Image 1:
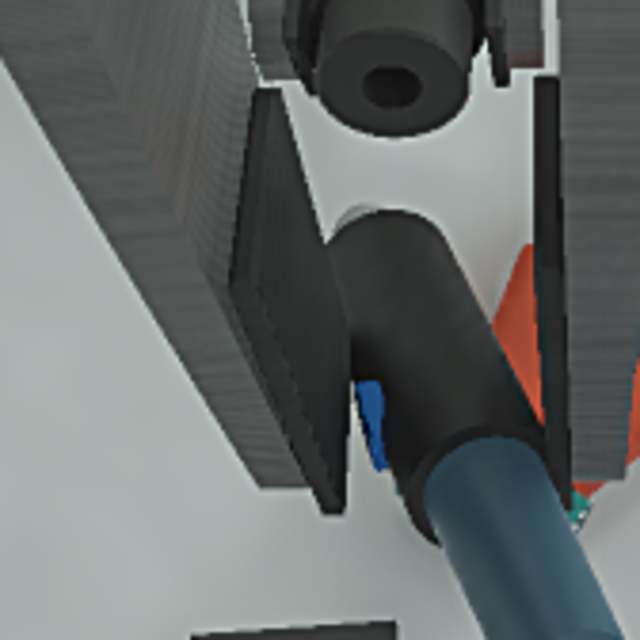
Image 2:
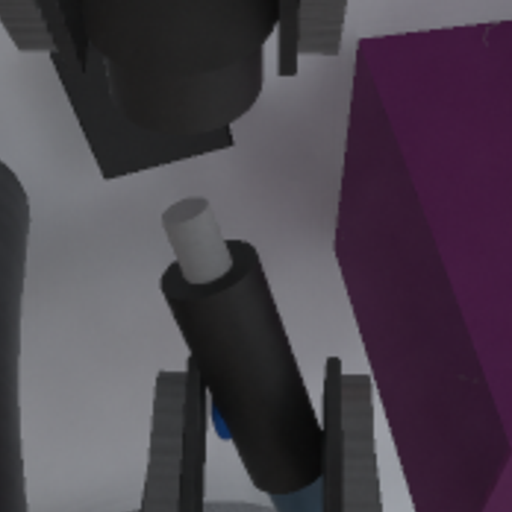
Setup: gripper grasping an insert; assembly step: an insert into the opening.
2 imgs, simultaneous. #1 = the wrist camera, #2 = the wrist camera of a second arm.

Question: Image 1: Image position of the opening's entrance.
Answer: (391, 87)

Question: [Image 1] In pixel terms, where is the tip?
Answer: (364, 230)

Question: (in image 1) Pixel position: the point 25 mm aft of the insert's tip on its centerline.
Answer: (432, 375)

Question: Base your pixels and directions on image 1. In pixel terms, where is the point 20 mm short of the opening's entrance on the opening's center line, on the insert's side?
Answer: (377, 243)

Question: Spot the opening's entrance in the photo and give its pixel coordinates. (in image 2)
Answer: (185, 81)

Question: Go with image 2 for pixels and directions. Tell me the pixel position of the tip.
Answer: (184, 210)

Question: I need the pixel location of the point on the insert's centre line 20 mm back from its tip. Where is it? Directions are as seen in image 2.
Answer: (241, 348)

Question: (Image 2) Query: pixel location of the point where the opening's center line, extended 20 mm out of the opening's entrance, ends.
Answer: (195, 208)

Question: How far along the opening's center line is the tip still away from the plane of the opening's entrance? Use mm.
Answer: 19.2 mm

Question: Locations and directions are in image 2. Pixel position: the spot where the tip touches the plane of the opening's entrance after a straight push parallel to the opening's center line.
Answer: (173, 87)

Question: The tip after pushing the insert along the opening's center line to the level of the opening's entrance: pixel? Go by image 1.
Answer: (379, 81)

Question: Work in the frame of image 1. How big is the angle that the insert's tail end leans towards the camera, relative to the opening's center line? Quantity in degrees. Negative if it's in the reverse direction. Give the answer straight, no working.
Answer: +25

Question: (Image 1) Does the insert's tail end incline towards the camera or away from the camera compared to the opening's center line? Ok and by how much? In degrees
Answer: 25° towards

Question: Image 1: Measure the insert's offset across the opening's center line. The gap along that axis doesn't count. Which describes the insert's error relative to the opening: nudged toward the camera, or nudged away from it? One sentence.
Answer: It's nudged toward the camera.

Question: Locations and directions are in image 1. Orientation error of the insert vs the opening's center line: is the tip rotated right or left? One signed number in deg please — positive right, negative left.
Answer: -14

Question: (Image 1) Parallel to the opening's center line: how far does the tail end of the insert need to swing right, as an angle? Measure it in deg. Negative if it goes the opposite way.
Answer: -14

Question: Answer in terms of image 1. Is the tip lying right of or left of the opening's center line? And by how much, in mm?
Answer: 1.2 mm left

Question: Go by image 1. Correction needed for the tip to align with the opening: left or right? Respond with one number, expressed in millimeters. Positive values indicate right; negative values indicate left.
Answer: +1.2

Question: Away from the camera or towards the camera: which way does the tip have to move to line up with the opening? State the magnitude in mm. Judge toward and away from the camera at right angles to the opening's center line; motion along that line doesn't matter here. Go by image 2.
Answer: 0.8 mm away

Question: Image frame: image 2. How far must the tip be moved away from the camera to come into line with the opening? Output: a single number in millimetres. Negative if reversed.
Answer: +0.8
